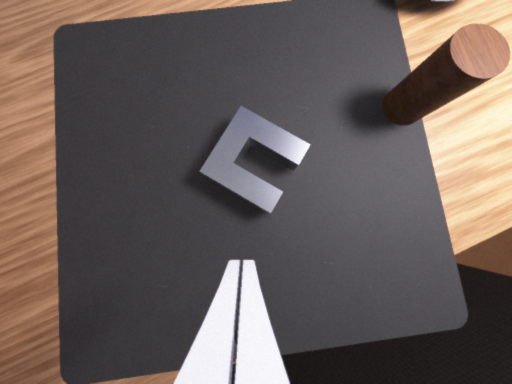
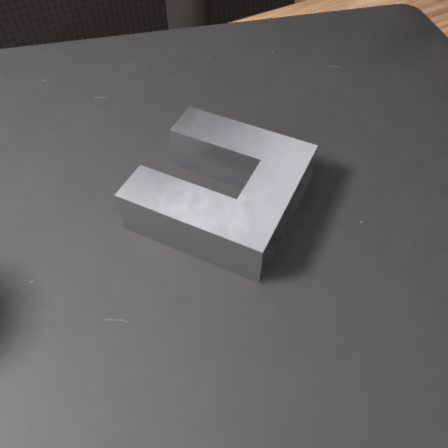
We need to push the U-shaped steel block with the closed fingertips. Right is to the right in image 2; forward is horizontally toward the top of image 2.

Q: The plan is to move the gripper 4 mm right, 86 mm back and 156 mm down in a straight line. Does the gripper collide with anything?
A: Yes
